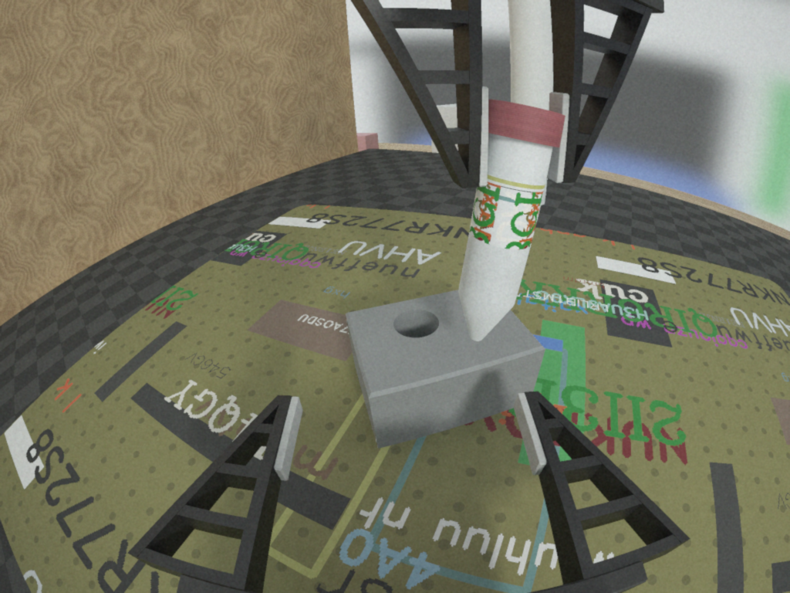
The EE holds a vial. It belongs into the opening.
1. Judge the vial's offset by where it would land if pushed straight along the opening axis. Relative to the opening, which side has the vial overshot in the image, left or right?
Right
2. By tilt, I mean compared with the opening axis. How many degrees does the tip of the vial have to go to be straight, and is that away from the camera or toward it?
3°, away from the camera
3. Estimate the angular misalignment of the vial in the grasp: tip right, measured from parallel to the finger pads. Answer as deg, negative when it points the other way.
-8
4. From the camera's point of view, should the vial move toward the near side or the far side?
Toward the far side.
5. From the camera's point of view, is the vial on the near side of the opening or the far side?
The near side.
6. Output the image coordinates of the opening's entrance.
(416, 322)
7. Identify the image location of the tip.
(476, 336)
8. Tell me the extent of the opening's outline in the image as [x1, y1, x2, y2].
[393, 309, 439, 337]
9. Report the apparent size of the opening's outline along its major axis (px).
46 px
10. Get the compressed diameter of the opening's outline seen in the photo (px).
28 px
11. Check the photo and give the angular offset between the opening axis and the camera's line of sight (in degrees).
52°
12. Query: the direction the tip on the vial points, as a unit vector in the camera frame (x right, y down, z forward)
[-0.09, 0.85, 0.52]
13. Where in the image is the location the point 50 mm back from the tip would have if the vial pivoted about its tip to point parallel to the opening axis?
(486, 199)
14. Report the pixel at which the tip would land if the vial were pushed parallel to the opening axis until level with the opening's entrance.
(473, 365)
